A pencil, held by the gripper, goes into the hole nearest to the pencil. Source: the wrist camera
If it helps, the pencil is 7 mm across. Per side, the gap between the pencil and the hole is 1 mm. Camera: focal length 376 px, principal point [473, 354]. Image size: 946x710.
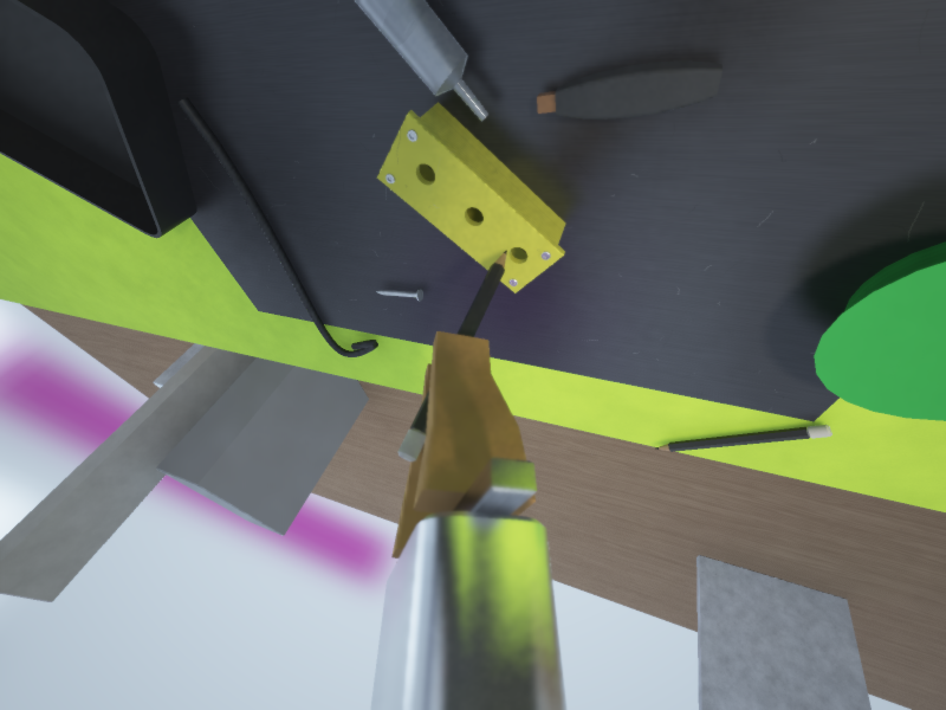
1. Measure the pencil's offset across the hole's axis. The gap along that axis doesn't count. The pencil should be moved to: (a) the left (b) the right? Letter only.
b
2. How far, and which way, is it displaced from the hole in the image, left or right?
5.9 mm left
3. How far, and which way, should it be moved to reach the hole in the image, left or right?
5.9 mm right
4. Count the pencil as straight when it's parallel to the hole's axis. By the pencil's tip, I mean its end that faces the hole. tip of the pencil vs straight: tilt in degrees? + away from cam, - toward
-10°
